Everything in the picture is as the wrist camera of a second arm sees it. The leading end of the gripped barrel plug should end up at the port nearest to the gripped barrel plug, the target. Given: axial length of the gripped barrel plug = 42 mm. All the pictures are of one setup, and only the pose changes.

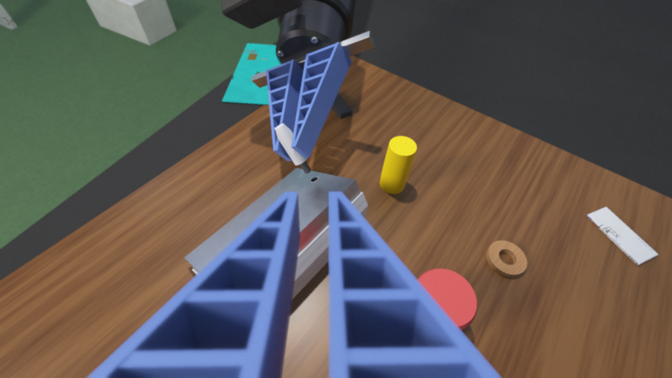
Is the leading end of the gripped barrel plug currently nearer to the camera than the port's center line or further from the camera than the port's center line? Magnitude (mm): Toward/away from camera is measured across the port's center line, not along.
Nearer, 0.4 mm
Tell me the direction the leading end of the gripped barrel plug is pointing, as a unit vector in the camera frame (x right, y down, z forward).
[0.47, 0.77, 0.43]

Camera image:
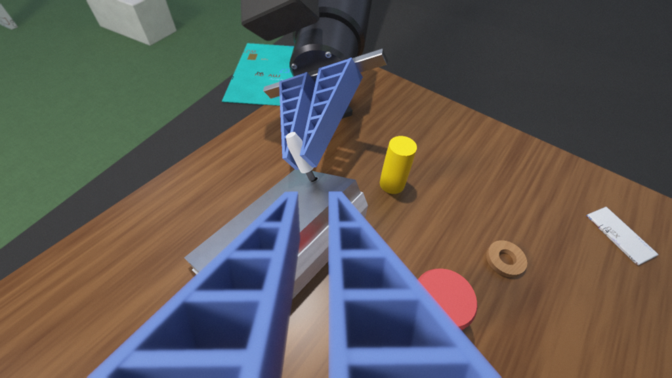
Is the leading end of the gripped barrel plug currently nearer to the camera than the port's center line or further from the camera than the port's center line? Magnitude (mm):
Further, 0.9 mm
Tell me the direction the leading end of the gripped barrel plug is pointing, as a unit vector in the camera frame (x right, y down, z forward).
[0.34, 0.75, 0.57]

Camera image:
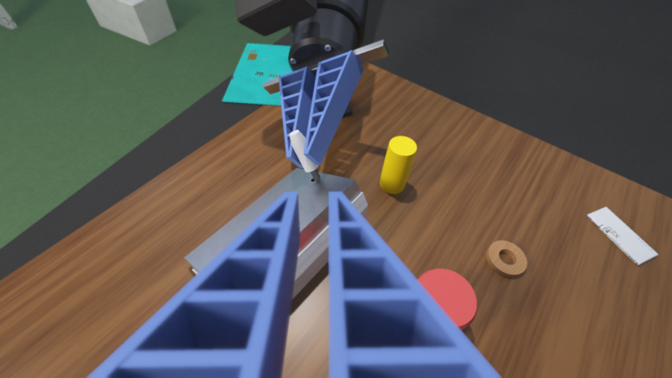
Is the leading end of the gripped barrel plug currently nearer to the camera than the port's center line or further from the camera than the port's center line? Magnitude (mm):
Nearer, 3.9 mm
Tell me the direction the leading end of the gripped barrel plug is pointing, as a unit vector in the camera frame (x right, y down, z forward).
[0.38, 0.78, 0.49]

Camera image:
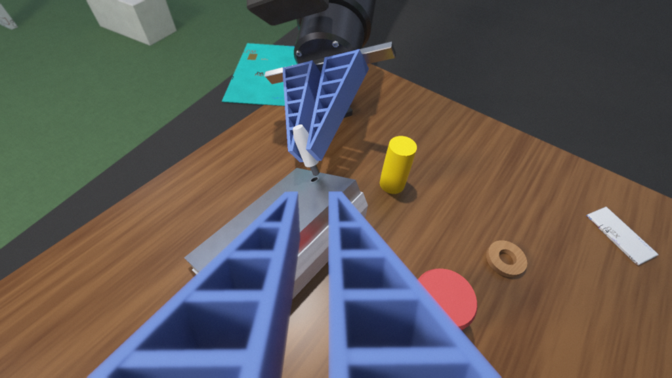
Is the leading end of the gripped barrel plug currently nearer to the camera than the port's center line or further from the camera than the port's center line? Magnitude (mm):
Further, 0.9 mm
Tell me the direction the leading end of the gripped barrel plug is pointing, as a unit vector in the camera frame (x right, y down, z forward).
[0.29, 0.79, 0.54]

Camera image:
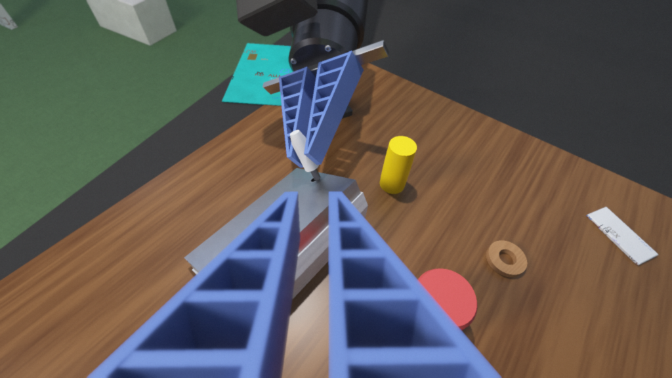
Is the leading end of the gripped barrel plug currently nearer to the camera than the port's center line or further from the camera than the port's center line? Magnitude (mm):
Nearer, 2.5 mm
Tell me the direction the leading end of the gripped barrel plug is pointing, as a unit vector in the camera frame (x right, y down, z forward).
[0.38, 0.78, 0.49]

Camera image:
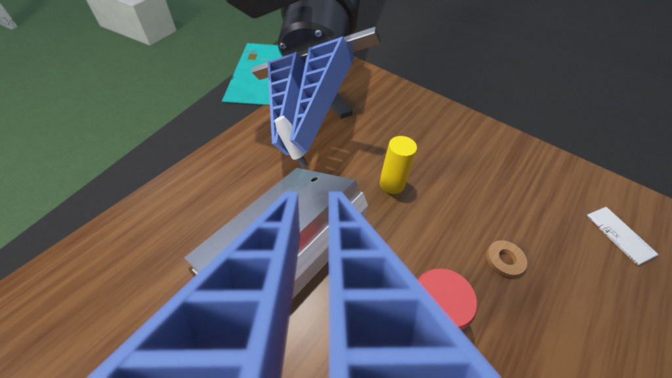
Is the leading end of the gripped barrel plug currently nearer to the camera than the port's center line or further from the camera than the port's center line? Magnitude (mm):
Nearer, 1.3 mm
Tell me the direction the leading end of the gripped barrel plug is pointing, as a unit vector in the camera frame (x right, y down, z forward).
[0.38, 0.77, 0.51]

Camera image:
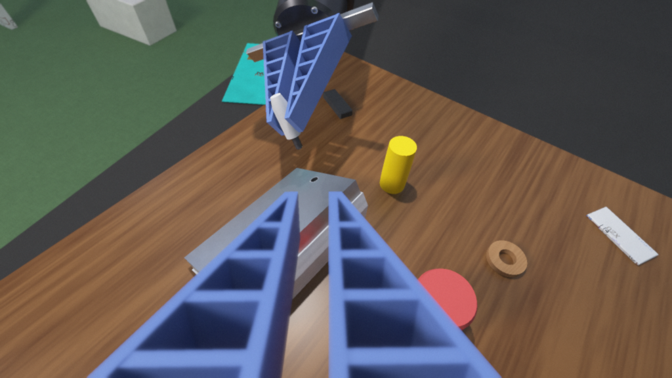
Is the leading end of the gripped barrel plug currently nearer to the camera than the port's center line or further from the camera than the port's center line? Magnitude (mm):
0.0 mm
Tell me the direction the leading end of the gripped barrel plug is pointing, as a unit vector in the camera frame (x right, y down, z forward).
[0.34, 0.79, 0.51]

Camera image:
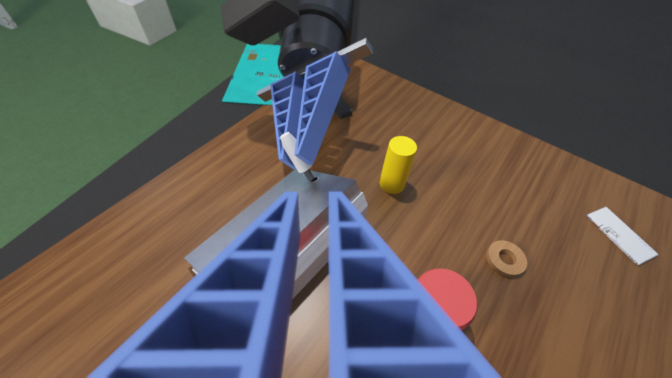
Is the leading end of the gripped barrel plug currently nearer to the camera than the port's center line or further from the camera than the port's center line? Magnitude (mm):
Further, 1.4 mm
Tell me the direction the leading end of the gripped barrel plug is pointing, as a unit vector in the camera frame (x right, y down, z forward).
[0.44, 0.77, 0.46]
